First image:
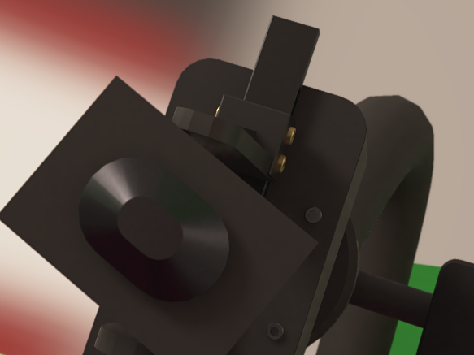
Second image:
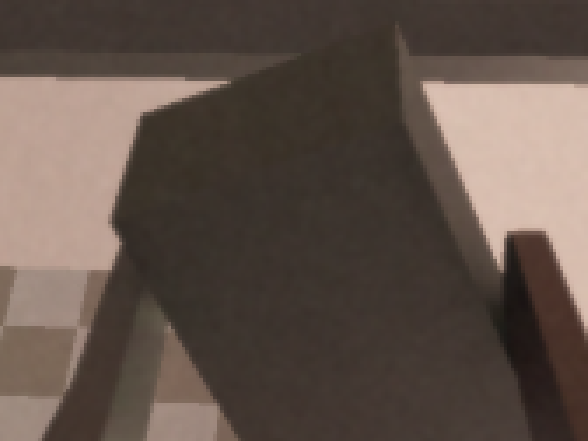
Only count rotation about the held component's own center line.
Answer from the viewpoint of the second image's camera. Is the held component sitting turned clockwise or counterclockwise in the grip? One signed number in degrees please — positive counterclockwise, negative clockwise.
+21
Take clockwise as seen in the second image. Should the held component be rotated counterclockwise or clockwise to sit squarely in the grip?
Clockwise
